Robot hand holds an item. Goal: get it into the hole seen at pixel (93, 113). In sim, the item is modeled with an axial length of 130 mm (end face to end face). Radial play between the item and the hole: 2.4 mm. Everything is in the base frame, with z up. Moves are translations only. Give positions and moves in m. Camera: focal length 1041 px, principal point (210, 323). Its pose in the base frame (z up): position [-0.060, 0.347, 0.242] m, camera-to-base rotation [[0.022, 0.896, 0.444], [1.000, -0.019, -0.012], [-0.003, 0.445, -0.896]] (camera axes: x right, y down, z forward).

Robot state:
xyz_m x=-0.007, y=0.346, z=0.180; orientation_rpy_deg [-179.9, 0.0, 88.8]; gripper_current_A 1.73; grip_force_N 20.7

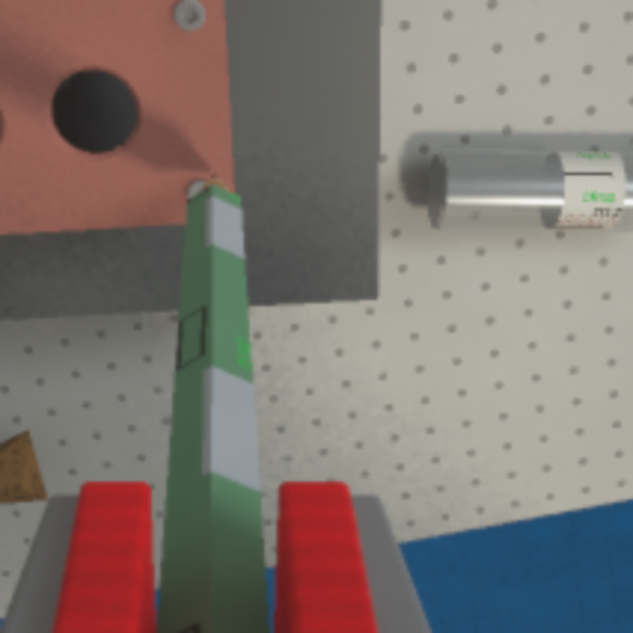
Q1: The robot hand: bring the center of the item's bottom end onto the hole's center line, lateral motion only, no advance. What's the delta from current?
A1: x=-0.010, y=-0.020, z=0.000

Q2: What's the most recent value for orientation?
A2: [-179.9, 0.0, 88.8]
